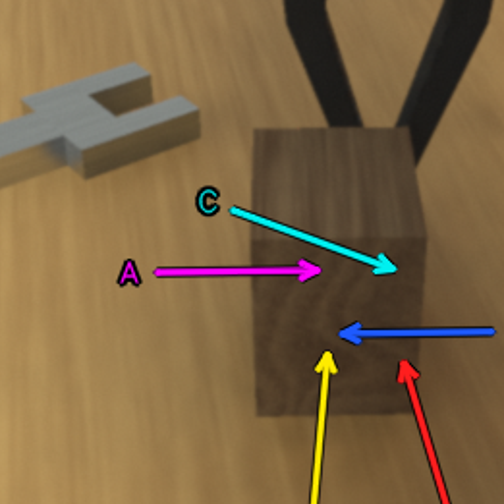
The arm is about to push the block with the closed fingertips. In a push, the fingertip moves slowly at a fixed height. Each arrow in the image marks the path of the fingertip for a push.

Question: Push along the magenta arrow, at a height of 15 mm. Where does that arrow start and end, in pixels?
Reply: From [157, 272] to [316, 270]

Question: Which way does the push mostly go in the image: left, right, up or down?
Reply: right

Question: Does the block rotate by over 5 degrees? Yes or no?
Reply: Yes
